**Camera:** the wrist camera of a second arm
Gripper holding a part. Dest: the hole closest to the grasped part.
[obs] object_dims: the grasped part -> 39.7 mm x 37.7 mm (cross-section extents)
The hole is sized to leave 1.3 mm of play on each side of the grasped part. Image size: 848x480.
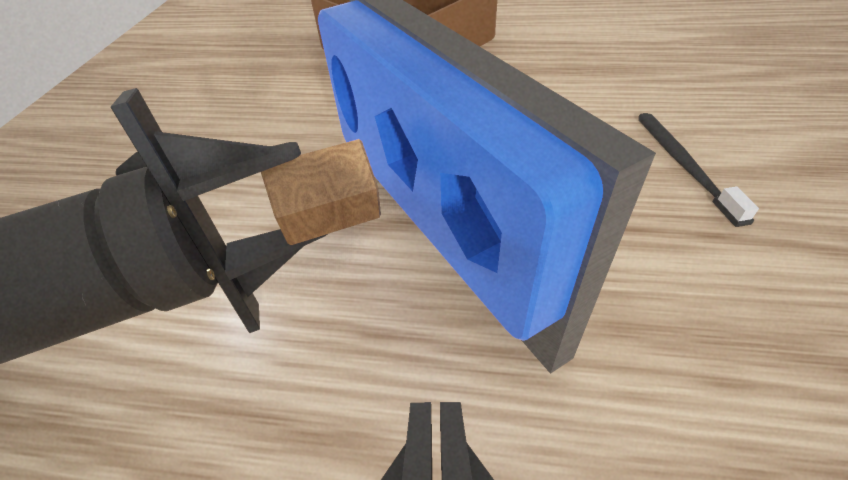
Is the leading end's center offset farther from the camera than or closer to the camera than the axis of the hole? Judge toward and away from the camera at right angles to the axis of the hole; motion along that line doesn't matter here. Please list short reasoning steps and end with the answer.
Leading end at (369, 175), hole at (396, 148)
Gap along the axis ≈ 16.7 mm
Pushed straight in, it lands at (399, 163)
Its miss has a component of 2.6 px farther from the camera
Scale that way ≈ 0.69 px/mm
Offset = 2.6 / 0.69 = 3.8 mm
Answer: Farther
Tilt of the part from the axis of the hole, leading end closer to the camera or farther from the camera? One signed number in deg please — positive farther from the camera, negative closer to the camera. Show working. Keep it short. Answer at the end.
If it were straight, the part would be seen about 74° from end-on
It's seen about 83° from end-on
Its tail end leans 83 - 74 = 9° farther from the camera, so its leading end points closer to the camera
Answer: -9
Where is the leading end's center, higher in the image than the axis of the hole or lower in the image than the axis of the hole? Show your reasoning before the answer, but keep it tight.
Leading end at (369, 175), hole at (396, 148)
Gap along the axis ≈ 16.7 mm
Pushed straight in, it lands at (399, 163)
Its miss has a component of 14.7 px down in the image
Scale that way ≈ 2.08 px/mm
Offset = 14.7 / 2.08 = 7.1 mm
Answer: Lower
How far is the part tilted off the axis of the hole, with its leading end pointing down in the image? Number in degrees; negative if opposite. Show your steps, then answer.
Leading end at (369, 175)
30 mm back along its center line: (308, 193)
If it were straight, that would be at (311, 199)
The difference has a component of 6.9 px up in the image
At about 2.18 px/mm, that's 6.9 / 2.18 = 3.2 mm
Its tail end leans asin(3.2 / 30) = 6° that way, so its leading end points down in the image
Answer: 6
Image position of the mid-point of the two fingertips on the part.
(314, 188)
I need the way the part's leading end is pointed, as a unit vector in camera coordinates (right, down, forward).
[0.93, -0.31, 0.20]
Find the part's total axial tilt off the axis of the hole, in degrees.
10
